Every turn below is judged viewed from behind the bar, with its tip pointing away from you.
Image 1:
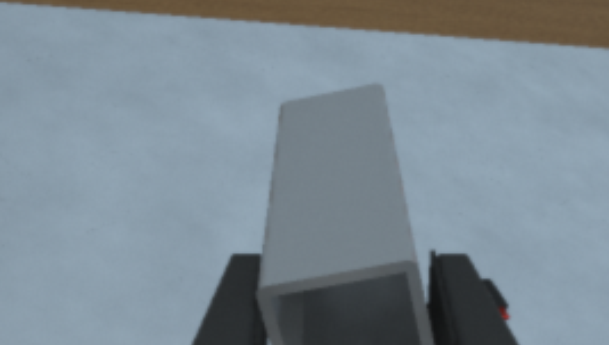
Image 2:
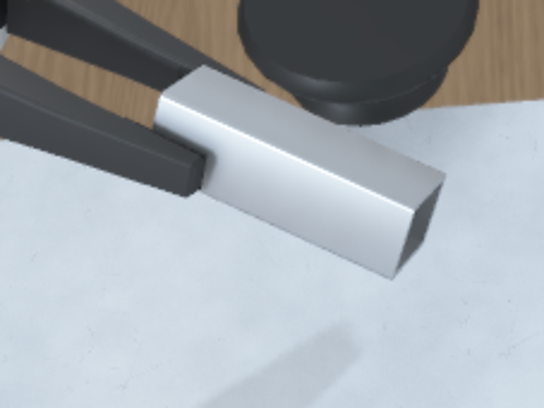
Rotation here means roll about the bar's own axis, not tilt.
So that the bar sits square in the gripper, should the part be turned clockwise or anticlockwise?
Clockwise

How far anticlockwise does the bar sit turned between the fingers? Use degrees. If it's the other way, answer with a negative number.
12
